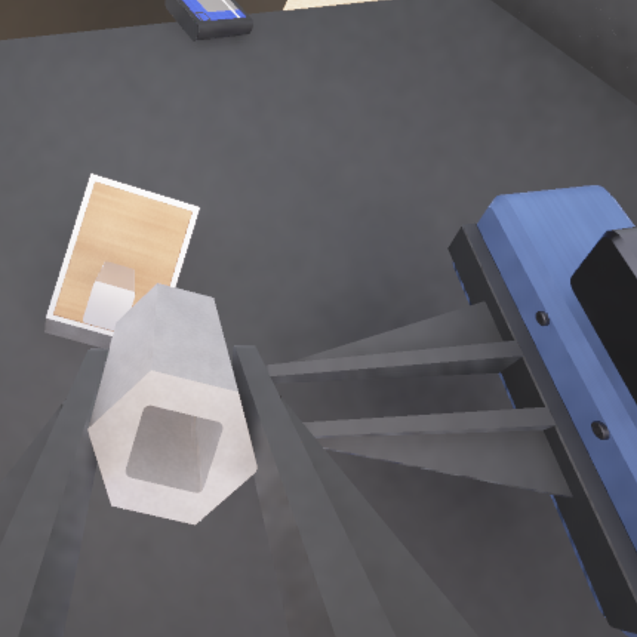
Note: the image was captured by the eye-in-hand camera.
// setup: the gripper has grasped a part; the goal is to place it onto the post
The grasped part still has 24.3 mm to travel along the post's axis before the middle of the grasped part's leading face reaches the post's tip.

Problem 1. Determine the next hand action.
Tilt the part's tail end 4° to the right and 9° toward the top of the picture, pivoting on its leading end. Shift the part 1.7 cm to the left and 0.2 cm toward the top of the picture. Then slide it straight on.

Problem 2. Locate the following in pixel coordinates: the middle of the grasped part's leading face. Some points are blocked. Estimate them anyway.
(172, 335)

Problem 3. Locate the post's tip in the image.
(109, 307)

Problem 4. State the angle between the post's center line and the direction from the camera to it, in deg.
14°

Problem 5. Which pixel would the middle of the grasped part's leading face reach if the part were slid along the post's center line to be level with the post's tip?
(165, 311)

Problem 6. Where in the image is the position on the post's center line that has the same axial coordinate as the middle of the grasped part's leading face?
(103, 330)

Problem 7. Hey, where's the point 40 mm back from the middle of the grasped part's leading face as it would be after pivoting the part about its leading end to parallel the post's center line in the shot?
(193, 411)
